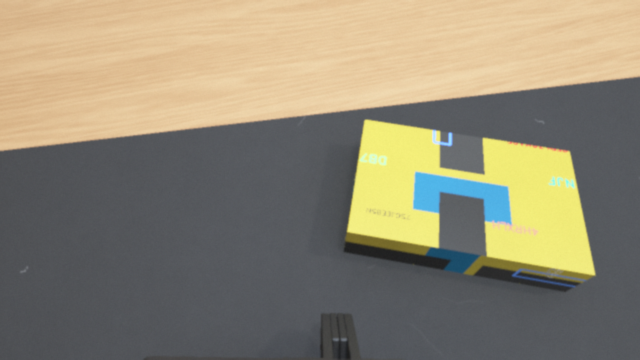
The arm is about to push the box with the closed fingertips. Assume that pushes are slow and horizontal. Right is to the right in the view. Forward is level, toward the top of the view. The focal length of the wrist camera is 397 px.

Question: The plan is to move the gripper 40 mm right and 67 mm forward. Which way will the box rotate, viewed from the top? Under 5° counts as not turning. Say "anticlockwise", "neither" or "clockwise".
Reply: clockwise

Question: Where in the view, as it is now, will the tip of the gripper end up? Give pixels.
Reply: (420, 177)

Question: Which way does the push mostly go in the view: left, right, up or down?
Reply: up

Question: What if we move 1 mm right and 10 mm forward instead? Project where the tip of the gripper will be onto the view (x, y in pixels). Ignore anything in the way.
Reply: (338, 303)

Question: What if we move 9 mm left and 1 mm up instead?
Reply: (311, 329)
